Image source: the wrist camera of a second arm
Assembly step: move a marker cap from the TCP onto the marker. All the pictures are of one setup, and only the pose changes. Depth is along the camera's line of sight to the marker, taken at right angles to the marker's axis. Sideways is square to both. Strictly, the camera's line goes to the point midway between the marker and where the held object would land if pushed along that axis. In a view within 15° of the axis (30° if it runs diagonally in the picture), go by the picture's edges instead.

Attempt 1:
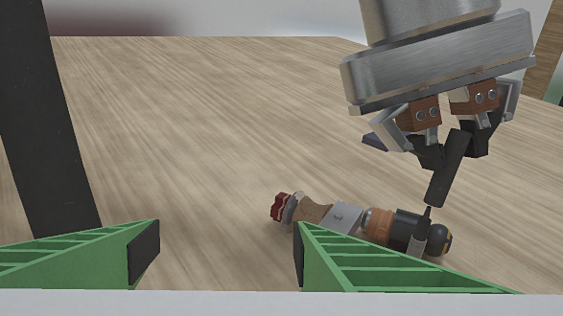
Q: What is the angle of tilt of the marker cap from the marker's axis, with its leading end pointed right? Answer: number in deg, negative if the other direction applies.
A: -3
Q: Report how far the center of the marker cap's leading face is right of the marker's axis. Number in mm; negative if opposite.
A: 1.4
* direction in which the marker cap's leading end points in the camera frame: [-0.22, 0.91, 0.36]

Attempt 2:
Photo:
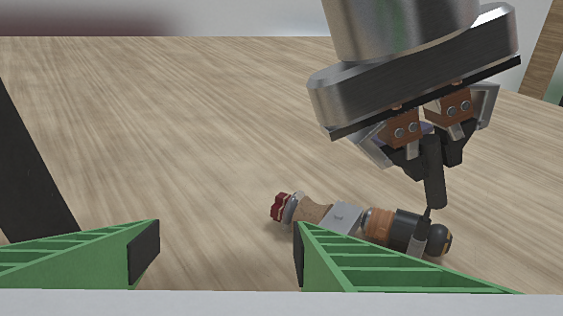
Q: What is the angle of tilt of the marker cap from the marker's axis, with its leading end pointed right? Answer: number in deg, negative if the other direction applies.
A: 19
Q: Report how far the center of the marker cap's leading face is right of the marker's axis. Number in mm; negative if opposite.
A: 3.9
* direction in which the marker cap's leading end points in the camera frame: [0.31, 0.78, 0.55]

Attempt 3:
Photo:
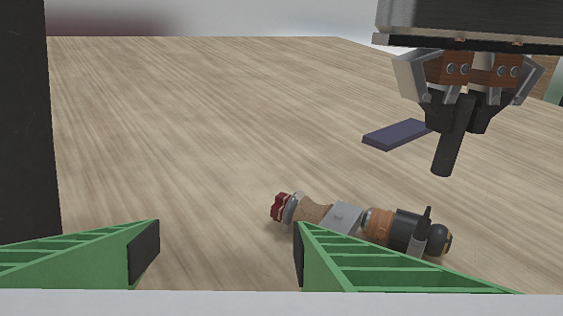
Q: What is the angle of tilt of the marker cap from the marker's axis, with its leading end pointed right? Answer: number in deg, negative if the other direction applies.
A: 0
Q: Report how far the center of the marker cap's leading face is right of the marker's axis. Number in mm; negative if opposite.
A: 0.0
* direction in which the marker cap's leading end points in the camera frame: [-0.09, 0.86, 0.49]

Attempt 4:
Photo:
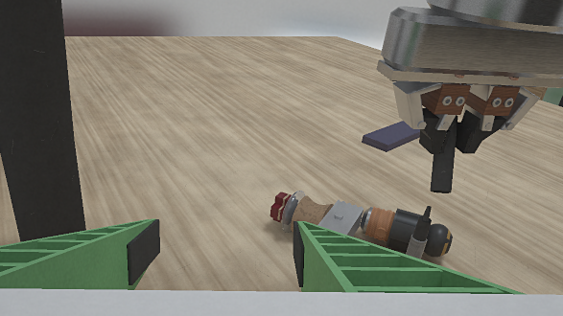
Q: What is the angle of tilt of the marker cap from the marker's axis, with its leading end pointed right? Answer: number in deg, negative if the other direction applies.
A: 12
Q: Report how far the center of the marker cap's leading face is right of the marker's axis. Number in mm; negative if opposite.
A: 3.6
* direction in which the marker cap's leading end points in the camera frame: [-0.12, 0.99, -0.08]

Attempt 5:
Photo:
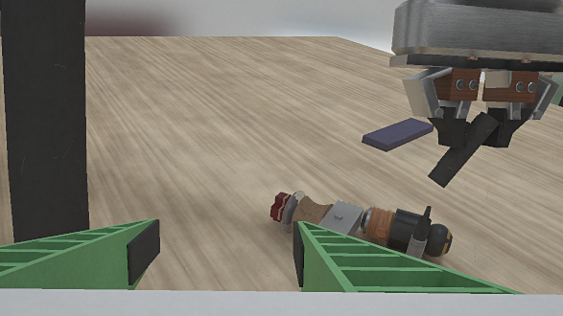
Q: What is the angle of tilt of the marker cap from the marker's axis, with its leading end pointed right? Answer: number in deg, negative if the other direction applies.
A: -22
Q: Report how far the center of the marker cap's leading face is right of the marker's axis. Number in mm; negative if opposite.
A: -0.9
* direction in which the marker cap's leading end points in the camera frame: [-0.57, 0.78, 0.25]

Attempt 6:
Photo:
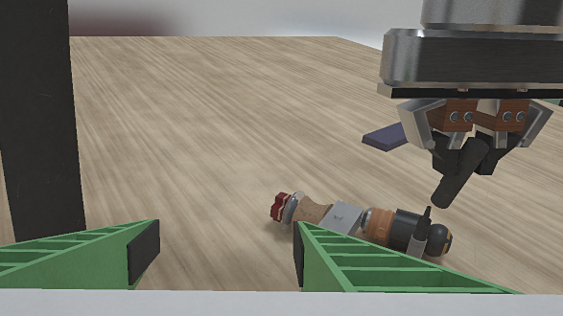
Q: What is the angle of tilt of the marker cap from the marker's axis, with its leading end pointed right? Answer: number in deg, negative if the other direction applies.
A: -12
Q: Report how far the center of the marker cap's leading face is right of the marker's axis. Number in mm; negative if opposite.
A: 5.0
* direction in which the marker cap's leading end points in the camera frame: [-0.16, 0.67, 0.73]

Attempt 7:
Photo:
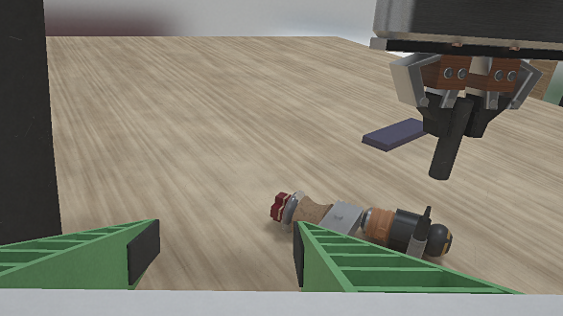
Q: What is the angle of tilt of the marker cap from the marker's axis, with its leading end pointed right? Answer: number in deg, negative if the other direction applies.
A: 0
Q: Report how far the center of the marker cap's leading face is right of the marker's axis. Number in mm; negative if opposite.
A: -0.5
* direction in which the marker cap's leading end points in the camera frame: [-0.09, 0.87, 0.49]
